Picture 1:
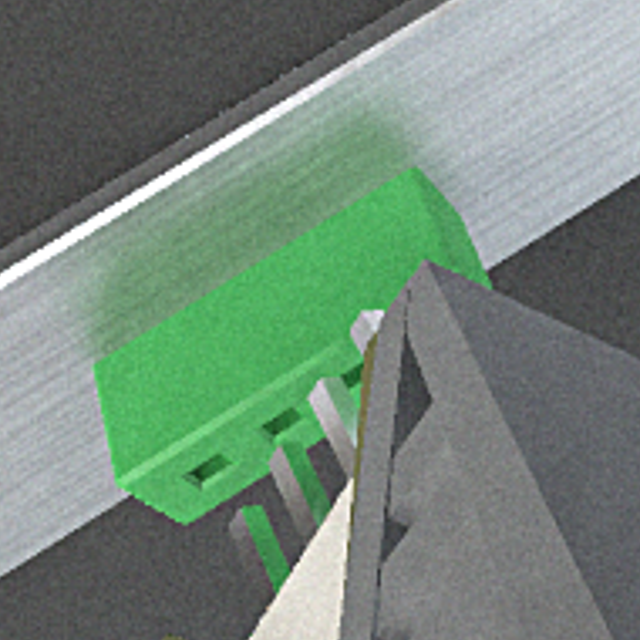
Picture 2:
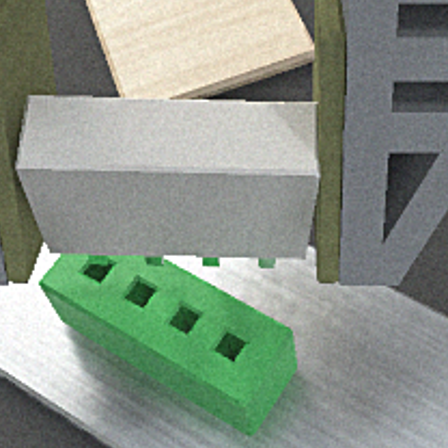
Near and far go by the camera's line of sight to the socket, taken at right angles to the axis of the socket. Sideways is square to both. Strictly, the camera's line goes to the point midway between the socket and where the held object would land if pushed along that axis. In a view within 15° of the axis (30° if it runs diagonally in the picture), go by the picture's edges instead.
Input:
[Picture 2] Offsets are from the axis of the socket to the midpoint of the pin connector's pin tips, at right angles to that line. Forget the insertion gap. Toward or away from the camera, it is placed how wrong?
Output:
Too far away from the camera
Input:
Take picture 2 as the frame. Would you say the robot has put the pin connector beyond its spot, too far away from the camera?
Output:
Yes
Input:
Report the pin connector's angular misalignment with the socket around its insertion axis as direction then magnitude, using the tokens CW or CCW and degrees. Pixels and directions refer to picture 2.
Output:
CCW 32
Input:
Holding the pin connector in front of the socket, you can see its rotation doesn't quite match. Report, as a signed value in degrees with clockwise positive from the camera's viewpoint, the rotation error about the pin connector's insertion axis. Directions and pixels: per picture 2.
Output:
-32 degrees
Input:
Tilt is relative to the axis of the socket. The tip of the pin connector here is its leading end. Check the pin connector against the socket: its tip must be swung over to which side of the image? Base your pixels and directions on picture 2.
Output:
Right
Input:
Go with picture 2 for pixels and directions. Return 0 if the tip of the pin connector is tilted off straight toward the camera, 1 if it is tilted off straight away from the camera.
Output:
1
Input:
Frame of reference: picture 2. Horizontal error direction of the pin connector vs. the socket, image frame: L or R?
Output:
R
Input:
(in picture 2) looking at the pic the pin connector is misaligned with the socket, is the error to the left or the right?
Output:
to the right
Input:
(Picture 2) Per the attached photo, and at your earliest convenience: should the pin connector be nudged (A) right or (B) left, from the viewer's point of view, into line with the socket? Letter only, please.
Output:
B
